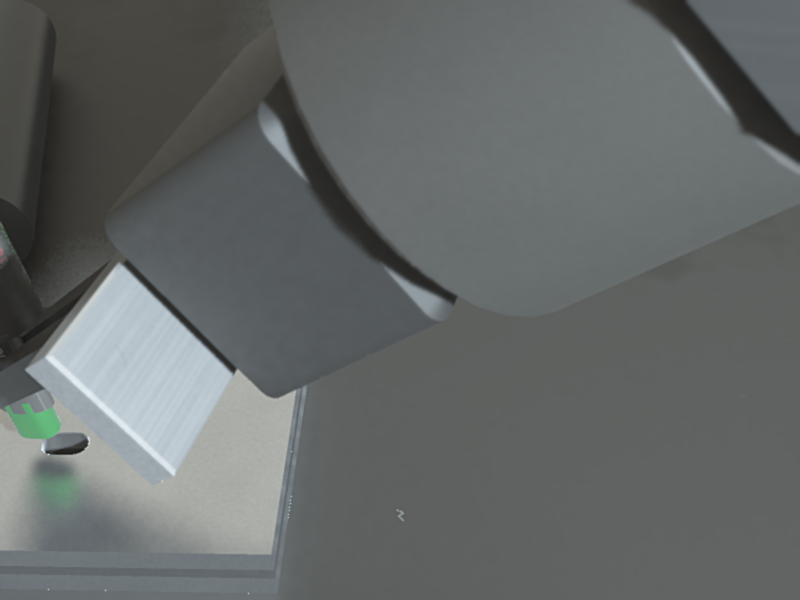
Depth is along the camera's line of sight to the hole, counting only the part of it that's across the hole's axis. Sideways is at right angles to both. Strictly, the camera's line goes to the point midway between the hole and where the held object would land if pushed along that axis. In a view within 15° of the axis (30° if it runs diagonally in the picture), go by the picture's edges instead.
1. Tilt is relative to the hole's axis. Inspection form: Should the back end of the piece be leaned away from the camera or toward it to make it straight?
The back end should be leaned 4° toward the camera.
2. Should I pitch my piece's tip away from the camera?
Yes.
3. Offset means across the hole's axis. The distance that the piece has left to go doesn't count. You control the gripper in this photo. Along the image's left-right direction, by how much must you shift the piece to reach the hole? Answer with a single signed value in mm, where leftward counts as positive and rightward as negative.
-3.8 mm
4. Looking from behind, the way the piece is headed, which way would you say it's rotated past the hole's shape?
Clockwise.
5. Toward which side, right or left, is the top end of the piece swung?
left
